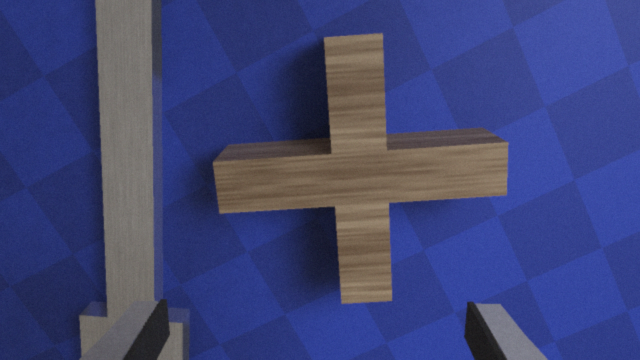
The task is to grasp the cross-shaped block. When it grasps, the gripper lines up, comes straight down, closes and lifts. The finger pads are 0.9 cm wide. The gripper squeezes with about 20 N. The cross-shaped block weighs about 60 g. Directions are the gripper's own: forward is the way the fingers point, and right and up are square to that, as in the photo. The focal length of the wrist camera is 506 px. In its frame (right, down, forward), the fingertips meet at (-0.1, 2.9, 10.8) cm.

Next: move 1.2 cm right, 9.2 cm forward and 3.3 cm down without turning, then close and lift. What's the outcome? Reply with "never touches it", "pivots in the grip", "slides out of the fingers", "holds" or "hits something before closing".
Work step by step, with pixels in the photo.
Open fingertips: (273, 267) and (429, 268)
Their height above the table: 1.1 cm
Way in: clear.
The fingers overlap it by 1.8 cm from their tips.
Width at the pads: 1.8 cm
Once gripped, the pads press on it head-on.
Weight: about 60 g
Center of mass: (358, 168), 4.3 cm horizontally from the middle of where it's gripped
The pads can hold that.
Answer: holds

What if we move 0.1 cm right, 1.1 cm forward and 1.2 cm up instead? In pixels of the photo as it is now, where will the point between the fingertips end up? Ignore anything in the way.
(319, 244)

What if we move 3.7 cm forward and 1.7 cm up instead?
(319, 192)

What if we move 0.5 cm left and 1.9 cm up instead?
(293, 235)
